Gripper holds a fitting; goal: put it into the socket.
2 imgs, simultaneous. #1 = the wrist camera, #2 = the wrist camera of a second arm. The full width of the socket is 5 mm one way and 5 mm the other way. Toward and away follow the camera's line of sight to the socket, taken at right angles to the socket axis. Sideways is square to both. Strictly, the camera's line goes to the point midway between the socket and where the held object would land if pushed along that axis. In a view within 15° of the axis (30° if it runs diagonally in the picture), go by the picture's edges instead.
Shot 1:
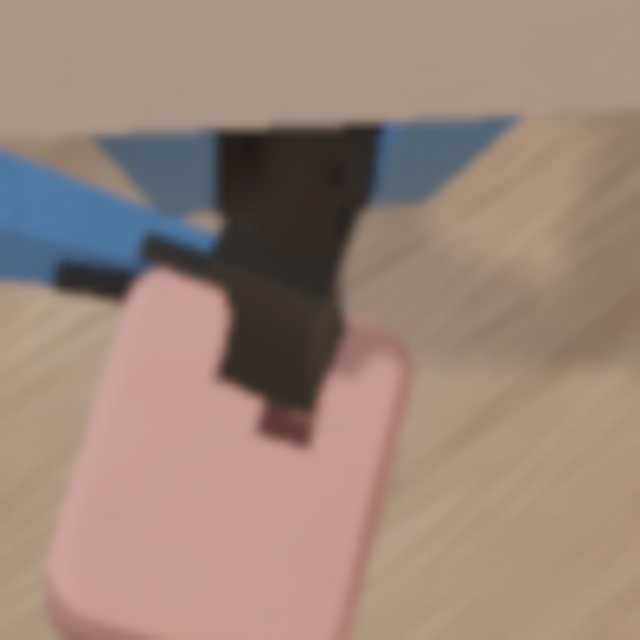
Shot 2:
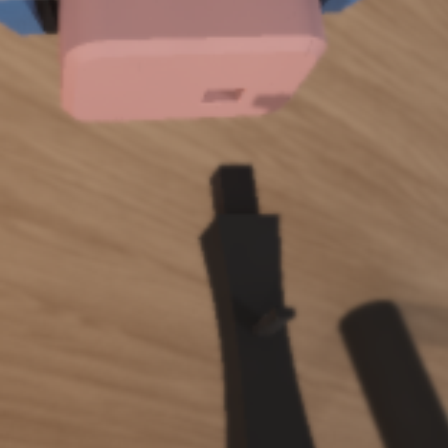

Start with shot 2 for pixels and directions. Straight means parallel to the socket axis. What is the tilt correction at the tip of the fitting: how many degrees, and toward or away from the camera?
6° toward the camera

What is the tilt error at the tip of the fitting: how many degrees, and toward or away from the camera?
6° away from the camera

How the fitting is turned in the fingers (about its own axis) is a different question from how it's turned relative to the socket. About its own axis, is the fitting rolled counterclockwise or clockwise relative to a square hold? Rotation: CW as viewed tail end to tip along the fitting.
clockwise

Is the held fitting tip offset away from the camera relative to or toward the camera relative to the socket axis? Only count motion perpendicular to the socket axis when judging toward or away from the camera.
toward

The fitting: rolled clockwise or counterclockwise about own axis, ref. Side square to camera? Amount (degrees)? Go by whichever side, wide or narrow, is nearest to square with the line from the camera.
Can't tell exactly from this view: probably between 42° clockwise and 4° clockwise. I'd look again from closer, or from another side.

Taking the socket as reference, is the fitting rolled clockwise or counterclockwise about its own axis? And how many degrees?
Can't tell exactly from this view: probably between 14° clockwise and 16° counterclockwise. I'd look again from closer, or from another side.
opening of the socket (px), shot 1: (290, 414)
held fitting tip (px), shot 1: (279, 380)
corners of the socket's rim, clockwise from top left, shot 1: (270, 379), (325, 395), (311, 450), (254, 433)
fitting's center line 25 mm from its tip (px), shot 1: (285, 275)
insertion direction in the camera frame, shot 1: [-0.14, 0.38, 0.91]
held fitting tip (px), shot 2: (230, 170)
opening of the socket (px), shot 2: (222, 96)
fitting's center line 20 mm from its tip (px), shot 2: (252, 333)
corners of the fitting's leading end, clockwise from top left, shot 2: (218, 164), (252, 164), (242, 177), (209, 177)
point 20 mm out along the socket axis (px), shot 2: (240, 247)
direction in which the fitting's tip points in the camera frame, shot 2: [-0.10, -0.85, 0.51]
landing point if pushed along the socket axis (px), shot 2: (221, 90)
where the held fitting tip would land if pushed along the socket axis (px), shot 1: (263, 413)
